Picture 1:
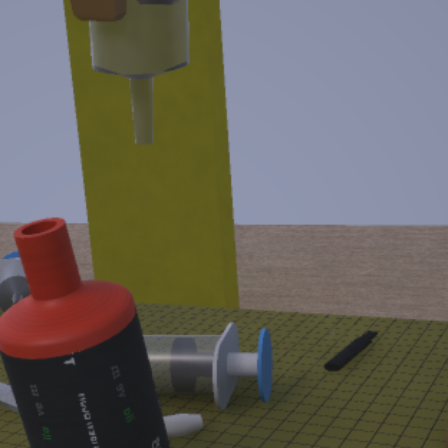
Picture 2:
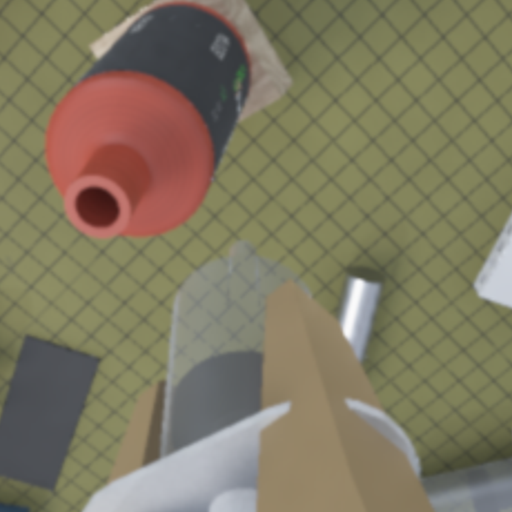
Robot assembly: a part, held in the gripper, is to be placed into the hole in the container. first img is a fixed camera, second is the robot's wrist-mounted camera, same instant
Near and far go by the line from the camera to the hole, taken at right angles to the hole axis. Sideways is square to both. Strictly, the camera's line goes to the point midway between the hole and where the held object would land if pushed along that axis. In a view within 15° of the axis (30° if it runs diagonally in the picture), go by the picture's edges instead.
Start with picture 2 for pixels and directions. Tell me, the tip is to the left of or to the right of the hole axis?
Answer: Right

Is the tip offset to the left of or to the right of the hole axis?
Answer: Right

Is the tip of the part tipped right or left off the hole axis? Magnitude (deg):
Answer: Left, 10°

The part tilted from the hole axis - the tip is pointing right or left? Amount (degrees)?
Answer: Left, 10°

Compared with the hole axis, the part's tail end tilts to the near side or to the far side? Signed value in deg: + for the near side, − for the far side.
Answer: -1

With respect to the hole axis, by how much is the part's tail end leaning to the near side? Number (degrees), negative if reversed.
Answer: -1
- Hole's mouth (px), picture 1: (39, 227)
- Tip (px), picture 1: (144, 142)
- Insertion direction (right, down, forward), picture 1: [0.22, 0.89, 0.39]
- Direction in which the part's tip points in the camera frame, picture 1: [0.05, 0.89, 0.45]
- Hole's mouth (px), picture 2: (97, 207)
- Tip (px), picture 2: (243, 251)
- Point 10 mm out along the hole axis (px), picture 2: (83, 229)
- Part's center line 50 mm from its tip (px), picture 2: (244, 440)
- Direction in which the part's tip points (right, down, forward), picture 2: [-0.01, -0.64, 0.77]
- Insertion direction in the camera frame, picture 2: [0.14, -0.56, 0.82]
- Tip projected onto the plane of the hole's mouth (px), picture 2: (253, 218)
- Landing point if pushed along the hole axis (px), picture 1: (155, 192)

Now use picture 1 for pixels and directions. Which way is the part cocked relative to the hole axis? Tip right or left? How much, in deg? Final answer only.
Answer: Left, 9°

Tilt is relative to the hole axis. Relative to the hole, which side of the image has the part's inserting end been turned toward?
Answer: Left
